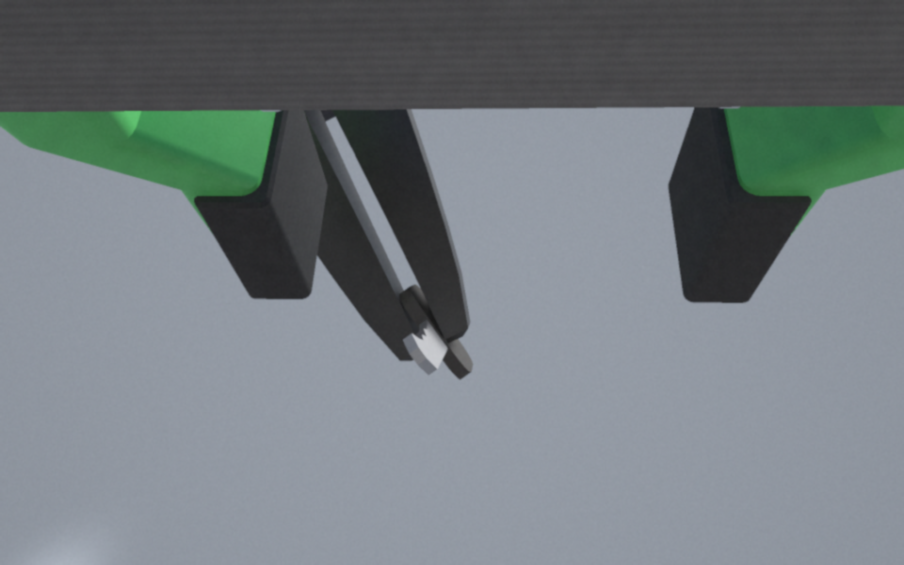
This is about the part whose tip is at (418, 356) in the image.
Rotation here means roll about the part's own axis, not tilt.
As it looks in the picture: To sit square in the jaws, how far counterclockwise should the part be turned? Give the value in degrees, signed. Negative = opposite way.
-10.2
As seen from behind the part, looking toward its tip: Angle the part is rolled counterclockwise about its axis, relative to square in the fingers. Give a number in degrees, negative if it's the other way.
-10.2
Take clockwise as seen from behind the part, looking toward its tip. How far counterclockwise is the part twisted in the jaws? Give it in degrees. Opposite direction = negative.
-10.2
